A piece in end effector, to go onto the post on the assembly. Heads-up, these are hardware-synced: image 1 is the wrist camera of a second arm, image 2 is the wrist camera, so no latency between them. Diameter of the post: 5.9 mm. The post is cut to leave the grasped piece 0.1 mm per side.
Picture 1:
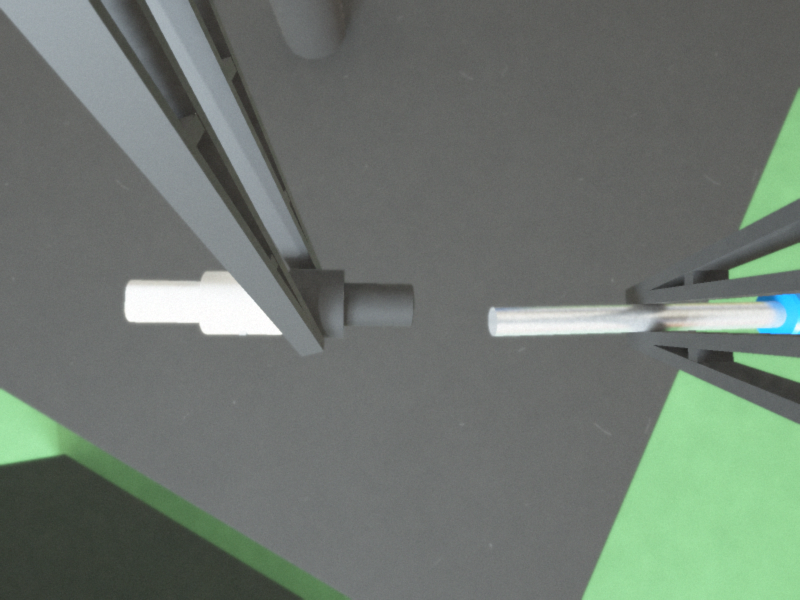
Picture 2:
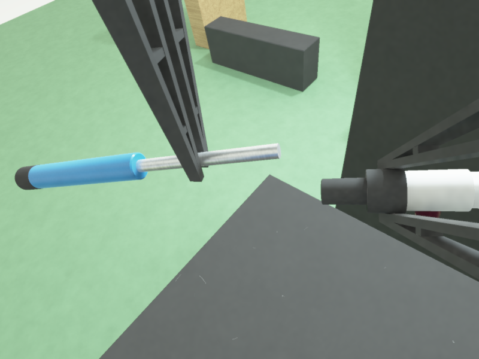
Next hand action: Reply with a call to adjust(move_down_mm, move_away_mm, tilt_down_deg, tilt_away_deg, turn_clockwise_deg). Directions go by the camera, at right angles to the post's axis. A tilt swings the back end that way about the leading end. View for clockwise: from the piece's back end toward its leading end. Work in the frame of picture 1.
adjust(4.1, -18.8, 2, -2, 0)

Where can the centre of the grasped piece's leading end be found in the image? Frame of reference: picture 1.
(411, 305)

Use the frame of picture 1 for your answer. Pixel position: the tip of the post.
(492, 321)

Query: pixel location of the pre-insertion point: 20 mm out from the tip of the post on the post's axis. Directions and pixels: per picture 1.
(396, 324)

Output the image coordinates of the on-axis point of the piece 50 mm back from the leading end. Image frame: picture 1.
(195, 302)

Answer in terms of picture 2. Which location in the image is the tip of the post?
(279, 150)

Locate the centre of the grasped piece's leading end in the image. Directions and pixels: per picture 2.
(321, 191)

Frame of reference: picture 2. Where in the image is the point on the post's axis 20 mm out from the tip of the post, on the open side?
(333, 145)

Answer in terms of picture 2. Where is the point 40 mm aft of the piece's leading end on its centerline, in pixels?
(441, 190)

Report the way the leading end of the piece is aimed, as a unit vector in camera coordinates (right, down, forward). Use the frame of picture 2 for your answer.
[-0.93, 0.02, 0.36]

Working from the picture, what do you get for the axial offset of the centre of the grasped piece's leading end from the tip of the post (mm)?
13.8 mm

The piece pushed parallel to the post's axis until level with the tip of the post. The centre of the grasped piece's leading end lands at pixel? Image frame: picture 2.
(287, 193)

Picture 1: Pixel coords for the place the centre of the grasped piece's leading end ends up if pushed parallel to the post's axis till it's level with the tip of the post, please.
(467, 303)
